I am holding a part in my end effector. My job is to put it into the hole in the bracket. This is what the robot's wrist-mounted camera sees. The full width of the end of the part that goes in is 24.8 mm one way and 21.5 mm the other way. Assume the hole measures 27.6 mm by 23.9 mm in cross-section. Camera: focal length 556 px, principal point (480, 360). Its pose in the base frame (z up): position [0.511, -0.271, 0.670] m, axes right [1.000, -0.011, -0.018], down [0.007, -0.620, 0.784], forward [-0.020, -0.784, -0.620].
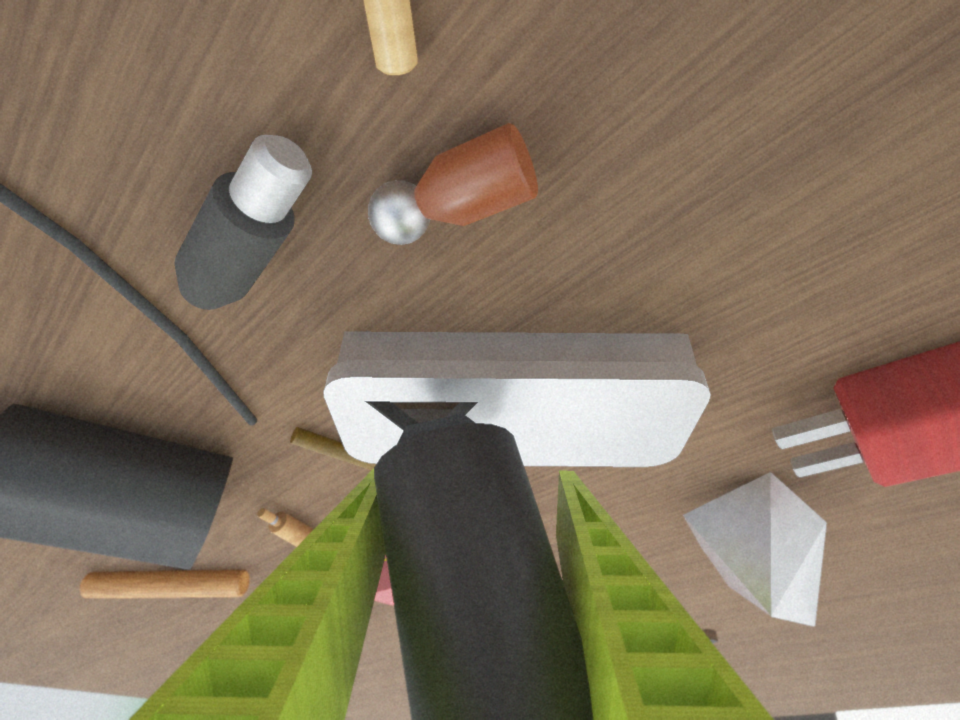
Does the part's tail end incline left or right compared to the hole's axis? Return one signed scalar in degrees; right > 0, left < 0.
15.5
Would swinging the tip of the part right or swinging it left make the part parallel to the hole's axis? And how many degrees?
right, 15.5 deg
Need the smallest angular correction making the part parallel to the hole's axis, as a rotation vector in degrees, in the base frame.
[-1, -15, 0]
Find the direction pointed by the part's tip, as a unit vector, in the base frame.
[-0.27, 0.03, -0.96]
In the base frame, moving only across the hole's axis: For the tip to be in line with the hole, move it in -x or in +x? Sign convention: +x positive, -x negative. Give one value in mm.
-4
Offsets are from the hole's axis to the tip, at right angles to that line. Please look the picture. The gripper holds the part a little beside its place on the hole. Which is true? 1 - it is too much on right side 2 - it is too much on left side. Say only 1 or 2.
1
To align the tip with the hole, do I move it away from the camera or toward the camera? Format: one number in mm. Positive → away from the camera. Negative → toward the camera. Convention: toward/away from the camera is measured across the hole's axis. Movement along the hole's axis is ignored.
5
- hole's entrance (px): (424, 419)
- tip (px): (435, 428)
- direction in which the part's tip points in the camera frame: [-0.25, -0.77, 0.58]
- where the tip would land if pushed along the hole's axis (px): (437, 409)
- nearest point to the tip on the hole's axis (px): (422, 437)
